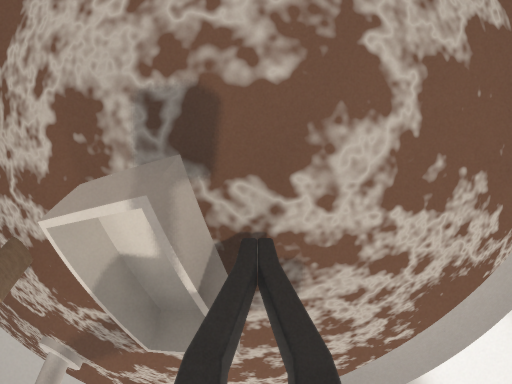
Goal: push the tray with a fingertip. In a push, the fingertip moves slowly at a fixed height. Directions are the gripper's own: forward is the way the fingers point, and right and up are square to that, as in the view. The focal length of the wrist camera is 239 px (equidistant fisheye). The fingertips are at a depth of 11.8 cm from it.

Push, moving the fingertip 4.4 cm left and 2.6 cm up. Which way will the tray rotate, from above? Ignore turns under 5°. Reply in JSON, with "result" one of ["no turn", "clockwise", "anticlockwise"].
{"result": "anticlockwise"}

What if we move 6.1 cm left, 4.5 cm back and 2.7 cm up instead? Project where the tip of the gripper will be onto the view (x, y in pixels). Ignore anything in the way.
[85, 272]

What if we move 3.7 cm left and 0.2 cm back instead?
[184, 253]

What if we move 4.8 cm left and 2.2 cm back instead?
[153, 280]
